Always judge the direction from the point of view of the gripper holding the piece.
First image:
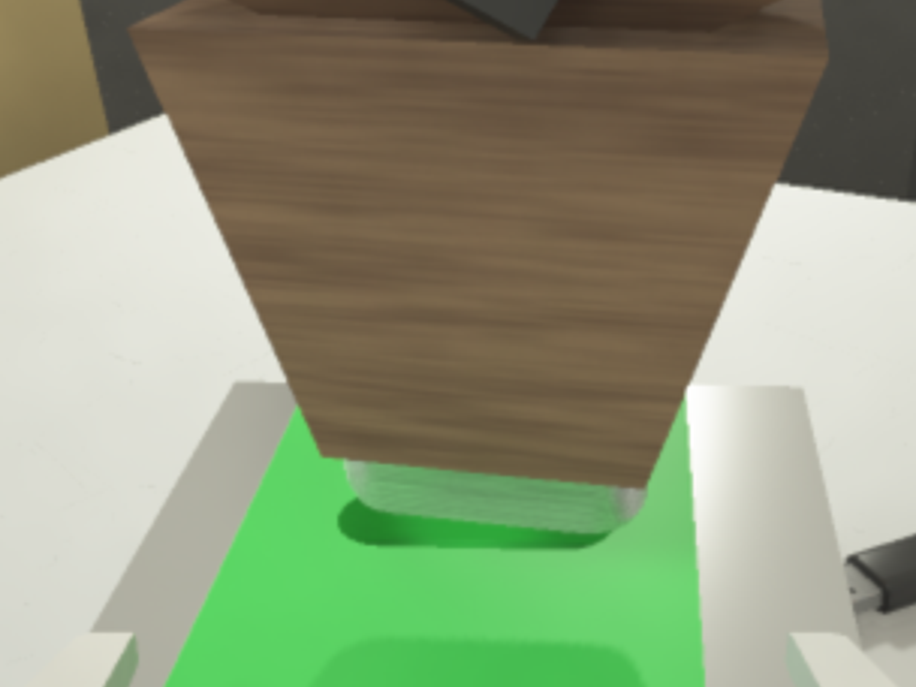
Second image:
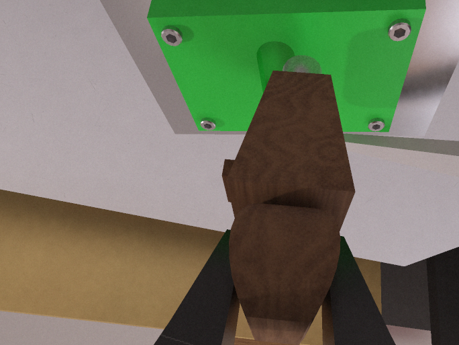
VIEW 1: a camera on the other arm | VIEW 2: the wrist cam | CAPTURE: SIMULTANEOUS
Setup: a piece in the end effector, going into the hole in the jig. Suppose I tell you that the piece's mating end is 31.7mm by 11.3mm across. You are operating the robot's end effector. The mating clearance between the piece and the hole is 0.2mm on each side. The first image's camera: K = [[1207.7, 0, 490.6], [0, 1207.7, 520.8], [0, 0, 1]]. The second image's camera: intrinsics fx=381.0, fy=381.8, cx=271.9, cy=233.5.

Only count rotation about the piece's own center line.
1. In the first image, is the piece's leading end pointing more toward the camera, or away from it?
away

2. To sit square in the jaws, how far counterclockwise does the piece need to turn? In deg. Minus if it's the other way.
0
